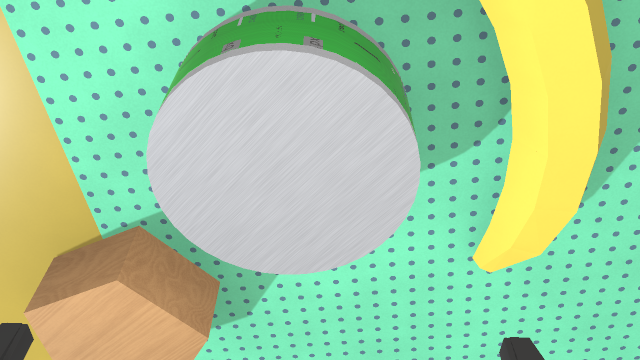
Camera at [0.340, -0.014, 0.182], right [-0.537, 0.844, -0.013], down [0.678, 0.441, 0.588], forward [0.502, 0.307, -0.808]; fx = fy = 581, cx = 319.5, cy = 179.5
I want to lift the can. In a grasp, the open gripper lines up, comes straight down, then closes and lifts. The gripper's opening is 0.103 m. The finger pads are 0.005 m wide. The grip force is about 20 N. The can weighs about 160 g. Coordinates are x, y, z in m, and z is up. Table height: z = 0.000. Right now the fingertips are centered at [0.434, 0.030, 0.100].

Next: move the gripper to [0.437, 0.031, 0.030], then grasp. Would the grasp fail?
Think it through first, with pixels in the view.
Open fingertips: [120, 164] and [443, 173]
Their height above the table: 0.030 m
Way in: clear.
The fingers overlap it by 0.005 m from their tips.
Width at the pads: 0.084 m
Once gripped, the pads press on it head-on.
Weight: about 160 g
Center of mass: [287, 147], 0.004 m horizontally from the middle of where it's gripped
The pads can hold that.
Answer: No

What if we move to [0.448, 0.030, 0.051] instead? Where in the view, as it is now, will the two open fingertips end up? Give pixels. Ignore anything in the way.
[85, 227] and [429, 237]

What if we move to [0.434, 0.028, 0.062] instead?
[81, 217] and [462, 228]
